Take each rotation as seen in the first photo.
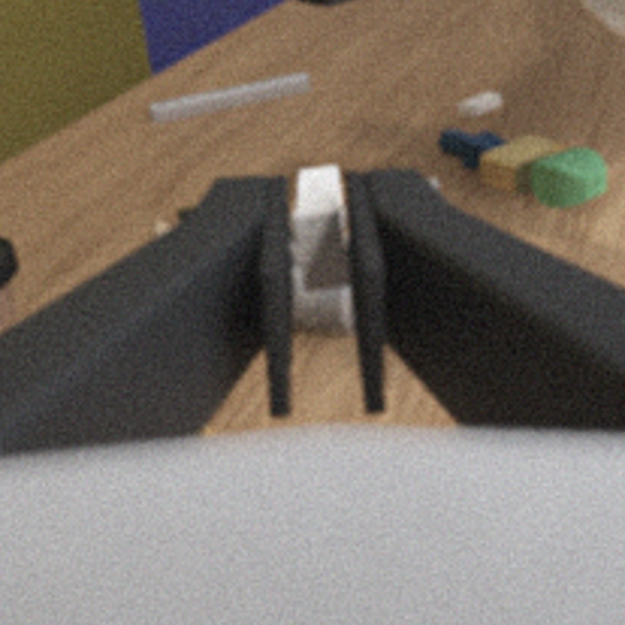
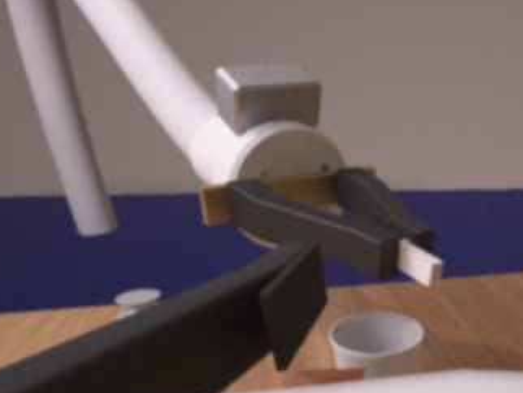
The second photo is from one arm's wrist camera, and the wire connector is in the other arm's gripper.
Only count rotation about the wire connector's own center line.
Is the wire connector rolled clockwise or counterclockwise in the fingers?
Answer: counterclockwise
